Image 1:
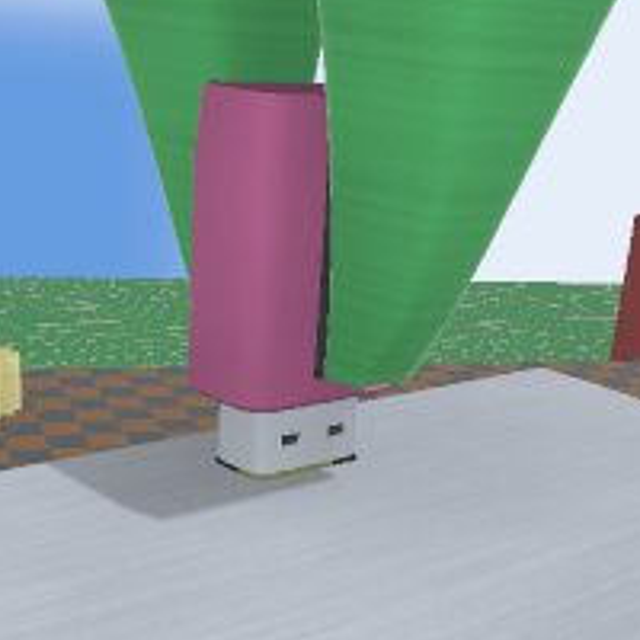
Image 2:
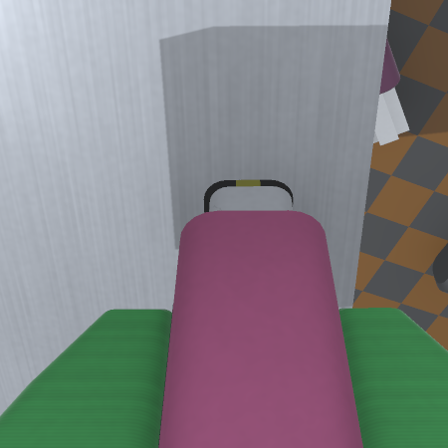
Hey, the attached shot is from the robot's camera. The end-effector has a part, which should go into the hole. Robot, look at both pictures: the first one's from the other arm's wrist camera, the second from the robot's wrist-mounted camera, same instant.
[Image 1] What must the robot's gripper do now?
It's lined up and straight, so guide it straight in.
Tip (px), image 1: (286, 455)
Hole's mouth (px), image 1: (287, 458)
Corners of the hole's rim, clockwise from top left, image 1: (206, 458), (313, 435), (365, 457), (257, 482)
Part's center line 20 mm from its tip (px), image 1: (298, 267)
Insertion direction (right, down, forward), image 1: [-0.08, 0.90, 0.43]
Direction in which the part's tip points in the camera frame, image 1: [-0.08, 0.90, 0.43]
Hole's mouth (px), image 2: (248, 242)
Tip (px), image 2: (250, 244)
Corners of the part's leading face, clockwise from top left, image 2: (209, 185), (292, 184), (286, 296), (212, 296)
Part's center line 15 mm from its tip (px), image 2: (254, 364)
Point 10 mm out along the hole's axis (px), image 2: (250, 316)
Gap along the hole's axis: 0 mm
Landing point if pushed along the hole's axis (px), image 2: (250, 243)
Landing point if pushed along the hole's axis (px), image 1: (286, 457)
